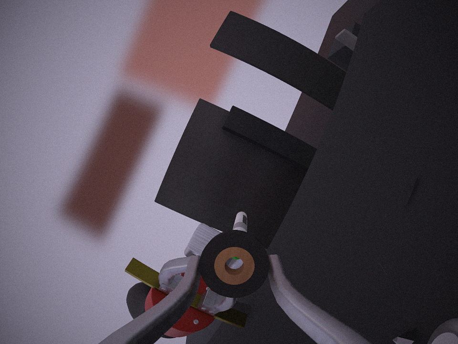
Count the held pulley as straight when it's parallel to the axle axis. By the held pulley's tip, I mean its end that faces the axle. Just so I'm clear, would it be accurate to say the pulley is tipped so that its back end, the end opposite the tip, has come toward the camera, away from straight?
Yes
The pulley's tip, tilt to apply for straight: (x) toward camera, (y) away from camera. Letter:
x
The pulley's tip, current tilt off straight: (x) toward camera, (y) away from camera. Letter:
y
